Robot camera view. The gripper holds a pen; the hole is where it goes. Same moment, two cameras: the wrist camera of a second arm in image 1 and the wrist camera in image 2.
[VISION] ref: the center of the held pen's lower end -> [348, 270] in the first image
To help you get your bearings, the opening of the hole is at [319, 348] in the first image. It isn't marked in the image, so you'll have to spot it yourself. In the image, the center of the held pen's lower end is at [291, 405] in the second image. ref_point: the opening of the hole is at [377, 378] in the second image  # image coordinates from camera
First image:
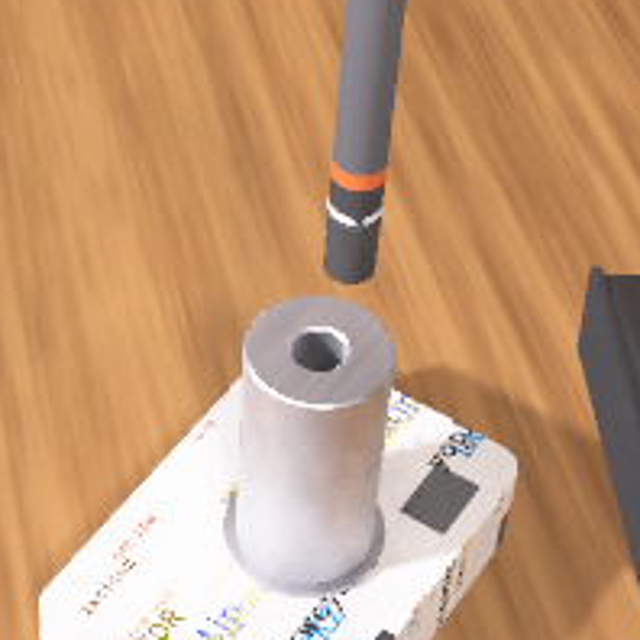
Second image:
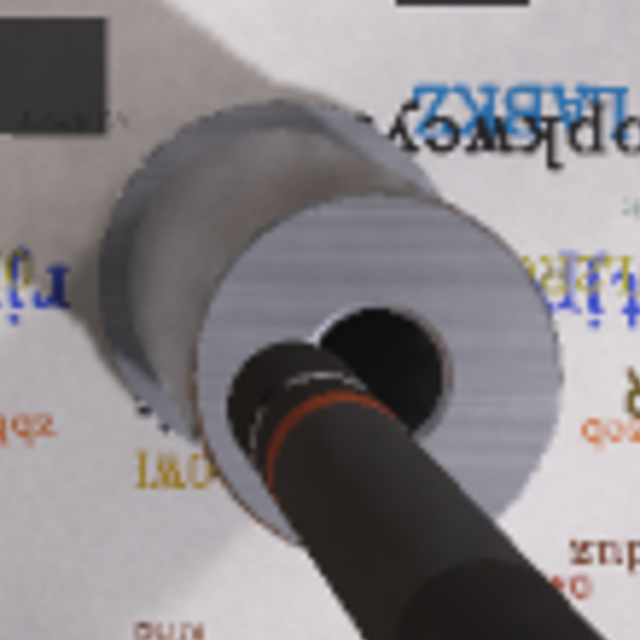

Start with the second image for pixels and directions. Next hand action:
Move the pen 7 mm right. Then push it straight in.
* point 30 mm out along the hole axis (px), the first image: [332, 198]
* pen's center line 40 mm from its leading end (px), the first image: [371, 51]
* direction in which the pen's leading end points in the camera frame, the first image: [-0.01, 0.72, 0.70]
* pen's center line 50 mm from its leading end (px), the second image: [448, 605]
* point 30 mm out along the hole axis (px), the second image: [472, 471]
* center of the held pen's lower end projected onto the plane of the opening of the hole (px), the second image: [267, 375]
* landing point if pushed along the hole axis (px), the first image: [343, 322]
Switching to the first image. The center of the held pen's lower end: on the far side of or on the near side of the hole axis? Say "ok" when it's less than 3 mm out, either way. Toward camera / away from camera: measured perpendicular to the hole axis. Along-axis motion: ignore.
far side
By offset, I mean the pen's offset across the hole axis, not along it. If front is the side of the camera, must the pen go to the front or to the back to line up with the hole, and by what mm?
To the front, 6 mm.
